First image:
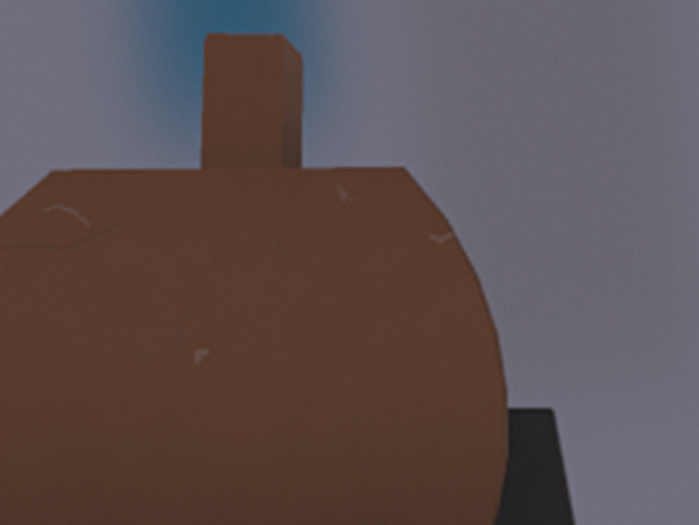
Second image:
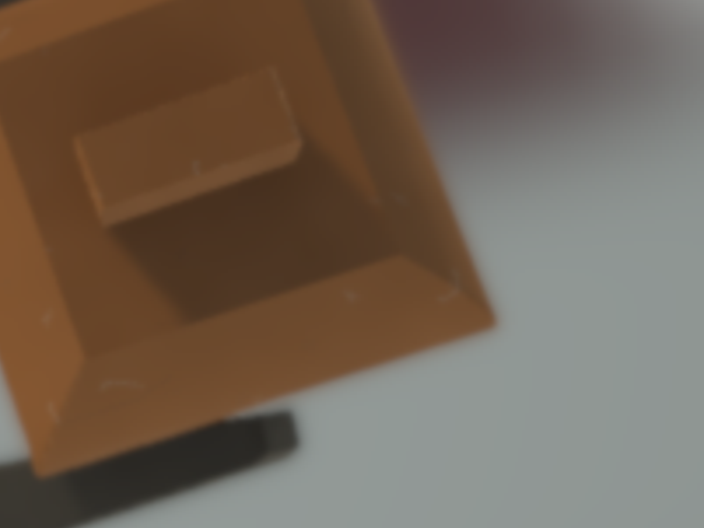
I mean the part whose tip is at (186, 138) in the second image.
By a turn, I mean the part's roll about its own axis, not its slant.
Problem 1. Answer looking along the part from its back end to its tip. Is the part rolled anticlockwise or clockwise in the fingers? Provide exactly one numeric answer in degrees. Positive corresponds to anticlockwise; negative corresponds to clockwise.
-8
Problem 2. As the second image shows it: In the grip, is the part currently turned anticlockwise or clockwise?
Anticlockwise
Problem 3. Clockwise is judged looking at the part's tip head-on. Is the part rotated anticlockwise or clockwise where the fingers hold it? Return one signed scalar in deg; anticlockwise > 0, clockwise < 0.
8
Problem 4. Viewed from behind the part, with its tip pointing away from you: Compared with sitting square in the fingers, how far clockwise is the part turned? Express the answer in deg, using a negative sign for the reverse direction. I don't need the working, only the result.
8
